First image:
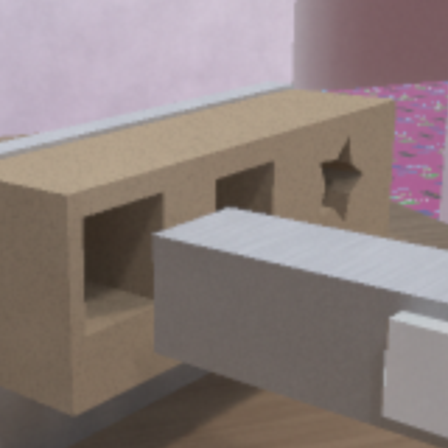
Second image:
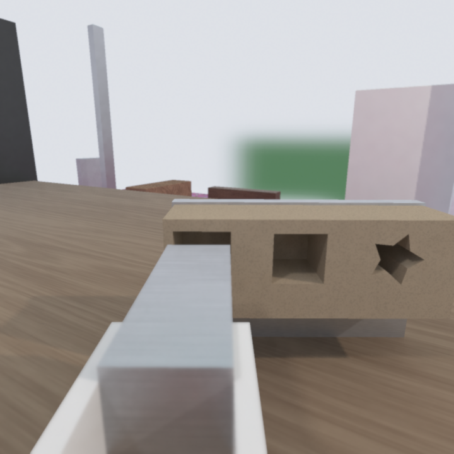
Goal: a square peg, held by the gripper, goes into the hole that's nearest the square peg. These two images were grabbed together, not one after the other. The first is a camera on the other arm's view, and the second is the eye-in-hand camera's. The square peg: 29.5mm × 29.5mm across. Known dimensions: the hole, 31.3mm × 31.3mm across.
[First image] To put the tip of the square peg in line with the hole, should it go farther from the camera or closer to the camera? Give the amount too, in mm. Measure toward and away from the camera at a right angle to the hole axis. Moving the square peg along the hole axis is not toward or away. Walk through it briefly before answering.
The first image: tip at (192, 278), hole at (125, 262)
The second image: tip at (199, 274), hole at (202, 259)
Let g be the gap along the axis, d the offset away from the first image's camera, and s the offset downward in the first image
s ≈ -0.3 mm
In the first image it looks 16.7 mm out along the axis: 0.78 g + 0.63 d = 16.7
In the second image it looks -0.1 mm across the axis (right is positive): 0.98 d - 0.22 s = -0.1
Solving: g = 21.5 mm, d = -0.2 mm
So: 0.2 mm farther

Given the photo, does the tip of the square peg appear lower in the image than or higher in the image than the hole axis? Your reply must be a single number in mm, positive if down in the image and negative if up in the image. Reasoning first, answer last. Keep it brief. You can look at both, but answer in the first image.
Tip at (192, 278), hole at (125, 262)
Gap along the axis ≈ 21.6 mm
Pushed straight in, it lands at (125, 261)
Its miss has a component of 1.4 px up in the image
Scale that way ≈ 3.87 px/mm
Offset = 1.4 / 3.87 = 0.4 mm
So: -0.4
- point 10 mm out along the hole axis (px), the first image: (155, 270)
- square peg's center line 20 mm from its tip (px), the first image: (261, 296)
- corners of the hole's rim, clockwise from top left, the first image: (82, 217), (163, 191), (164, 302), (85, 336)
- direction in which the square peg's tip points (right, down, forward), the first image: [-0.71, -0.19, 0.68]
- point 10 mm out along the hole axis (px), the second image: (201, 265)
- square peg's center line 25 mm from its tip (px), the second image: (194, 298)
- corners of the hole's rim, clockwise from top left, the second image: (172, 231), (231, 231), (230, 285), (174, 285)
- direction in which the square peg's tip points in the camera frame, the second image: [0.00, -0.25, 0.97]
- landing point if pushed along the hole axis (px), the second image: (202, 258)
